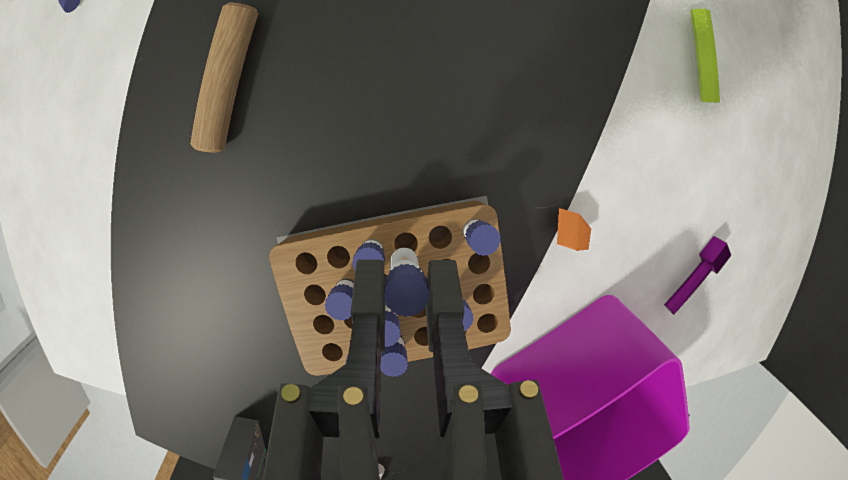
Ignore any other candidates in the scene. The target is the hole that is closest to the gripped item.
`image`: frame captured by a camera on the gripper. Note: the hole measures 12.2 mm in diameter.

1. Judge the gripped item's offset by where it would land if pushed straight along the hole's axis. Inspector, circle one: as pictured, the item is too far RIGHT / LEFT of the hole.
Left
